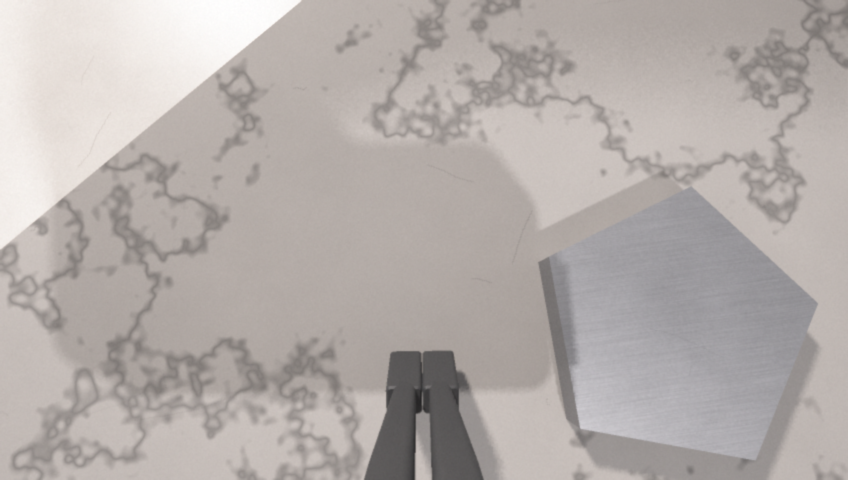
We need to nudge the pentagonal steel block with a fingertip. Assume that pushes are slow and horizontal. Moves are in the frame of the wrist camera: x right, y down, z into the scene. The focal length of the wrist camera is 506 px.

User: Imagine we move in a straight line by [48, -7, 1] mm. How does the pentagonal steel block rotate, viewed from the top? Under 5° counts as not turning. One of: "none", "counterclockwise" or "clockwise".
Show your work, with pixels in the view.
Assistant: The push goes from [422, 362] to [591, 335].
In the view, it goes mostly right.
The center of mass is at [667, 323].
The push's line passes through the center of mass.
Pushing right, through the center of mass, slides it with almost no turn.
Answer: none

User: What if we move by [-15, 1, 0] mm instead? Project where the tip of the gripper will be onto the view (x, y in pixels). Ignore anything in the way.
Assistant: [367, 365]

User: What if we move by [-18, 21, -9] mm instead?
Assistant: [353, 452]
